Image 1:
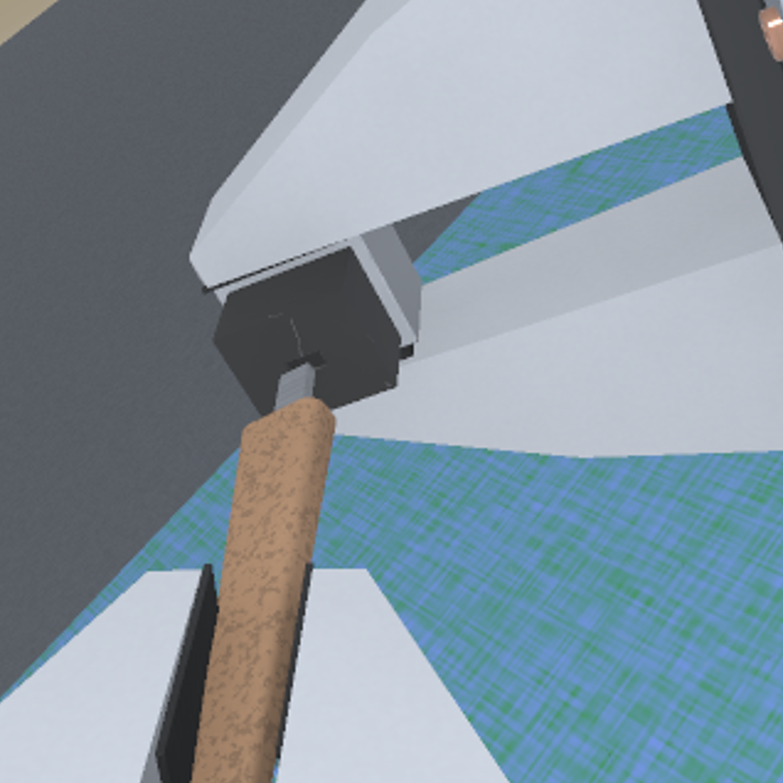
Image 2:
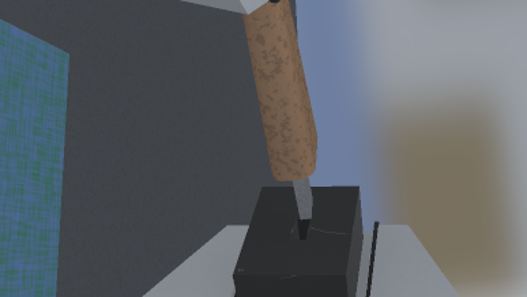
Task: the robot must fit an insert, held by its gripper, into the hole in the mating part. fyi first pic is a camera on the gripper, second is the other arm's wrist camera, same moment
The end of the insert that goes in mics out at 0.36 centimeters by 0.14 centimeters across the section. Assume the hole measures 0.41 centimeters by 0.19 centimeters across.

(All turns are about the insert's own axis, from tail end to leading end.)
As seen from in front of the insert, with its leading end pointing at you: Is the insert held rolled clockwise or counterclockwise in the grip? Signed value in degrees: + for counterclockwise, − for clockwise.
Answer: -30
